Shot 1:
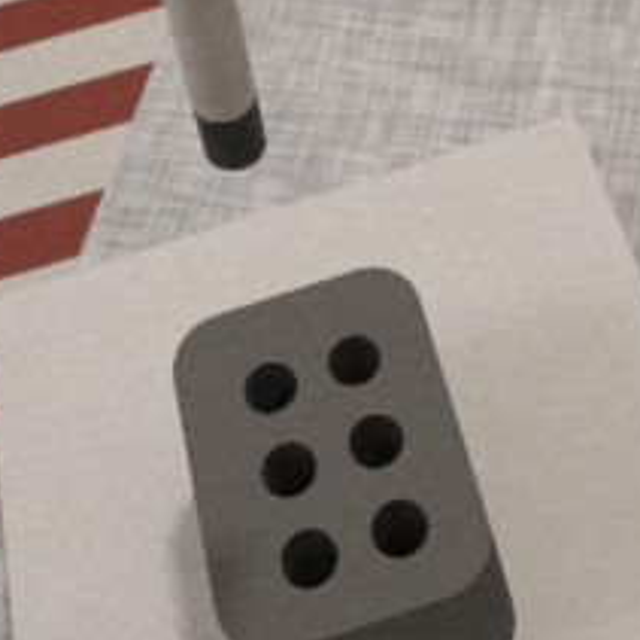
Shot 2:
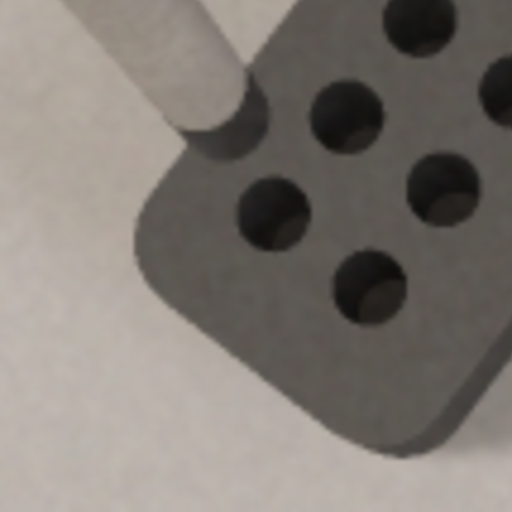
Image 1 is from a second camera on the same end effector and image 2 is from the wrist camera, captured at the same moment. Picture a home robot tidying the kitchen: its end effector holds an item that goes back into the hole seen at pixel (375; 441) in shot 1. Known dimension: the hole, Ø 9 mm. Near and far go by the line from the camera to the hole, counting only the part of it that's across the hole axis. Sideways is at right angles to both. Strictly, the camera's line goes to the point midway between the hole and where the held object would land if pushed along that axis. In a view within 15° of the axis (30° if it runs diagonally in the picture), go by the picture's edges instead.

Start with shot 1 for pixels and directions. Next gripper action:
Swing the item's tail end 5° to the left and 3° away from the viewer, pivoting on its leading end. Shift the item 2.8 mm to the right and 12.4 mm toward the viewer. Then slide it straight in.
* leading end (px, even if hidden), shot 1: (236, 148)
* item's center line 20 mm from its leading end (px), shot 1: (214, 57)
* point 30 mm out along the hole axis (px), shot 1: (342, 355)
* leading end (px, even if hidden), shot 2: (227, 119)
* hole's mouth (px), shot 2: (346, 117)
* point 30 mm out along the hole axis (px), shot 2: (318, 69)
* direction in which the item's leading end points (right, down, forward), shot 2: [0.15, 0.23, 0.96]
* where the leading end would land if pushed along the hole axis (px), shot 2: (313, 219)
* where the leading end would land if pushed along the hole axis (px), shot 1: (333, 381)
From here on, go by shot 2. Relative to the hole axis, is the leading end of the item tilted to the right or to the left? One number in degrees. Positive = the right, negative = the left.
3
